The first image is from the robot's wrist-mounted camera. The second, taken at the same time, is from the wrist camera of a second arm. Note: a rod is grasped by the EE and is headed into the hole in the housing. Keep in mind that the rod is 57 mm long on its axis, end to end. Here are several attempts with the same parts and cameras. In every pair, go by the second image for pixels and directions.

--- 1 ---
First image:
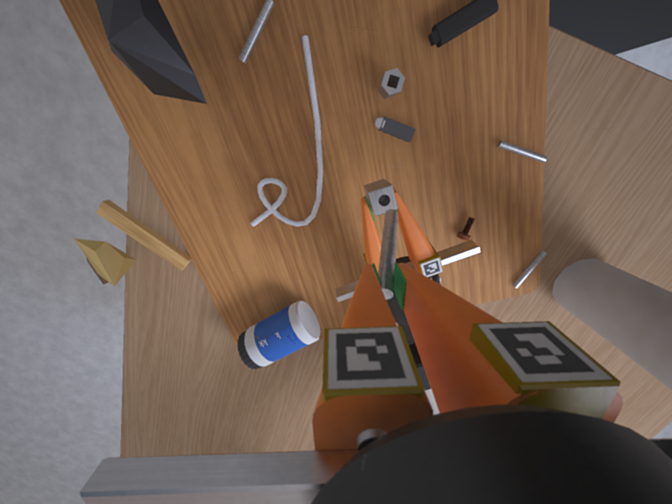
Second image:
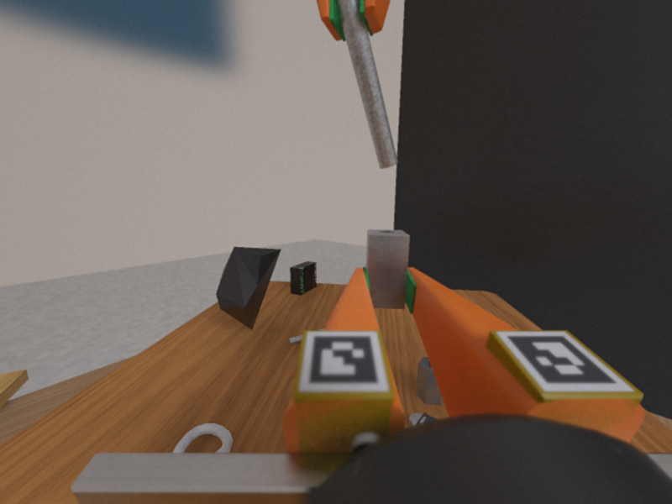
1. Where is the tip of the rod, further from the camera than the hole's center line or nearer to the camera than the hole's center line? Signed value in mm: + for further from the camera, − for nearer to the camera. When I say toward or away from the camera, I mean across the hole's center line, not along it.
-2.4
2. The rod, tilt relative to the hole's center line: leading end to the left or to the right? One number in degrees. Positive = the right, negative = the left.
16
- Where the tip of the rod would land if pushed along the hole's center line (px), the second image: (385, 232)

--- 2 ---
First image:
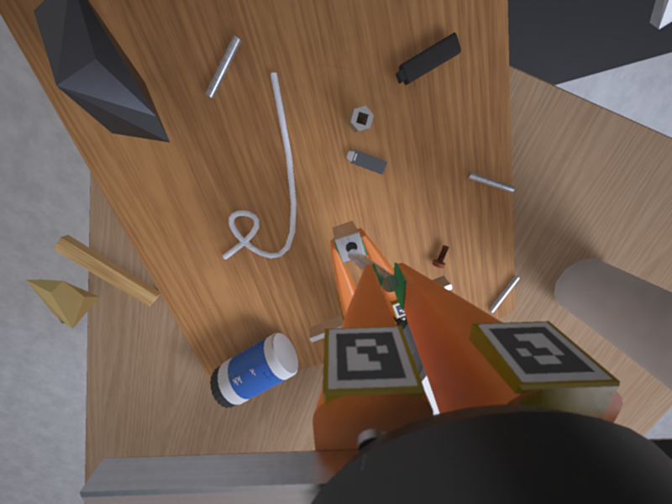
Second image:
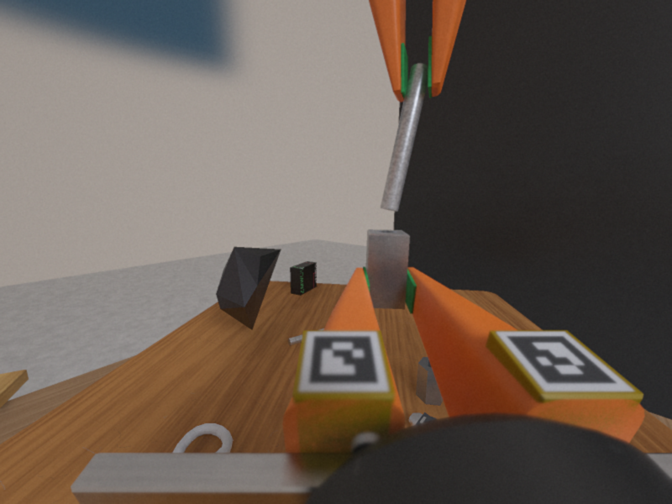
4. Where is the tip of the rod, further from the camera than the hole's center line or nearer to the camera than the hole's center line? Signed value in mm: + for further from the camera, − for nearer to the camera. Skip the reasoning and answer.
-1.7
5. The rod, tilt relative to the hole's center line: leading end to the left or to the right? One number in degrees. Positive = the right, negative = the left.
-10
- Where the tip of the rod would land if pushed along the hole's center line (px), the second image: (387, 232)
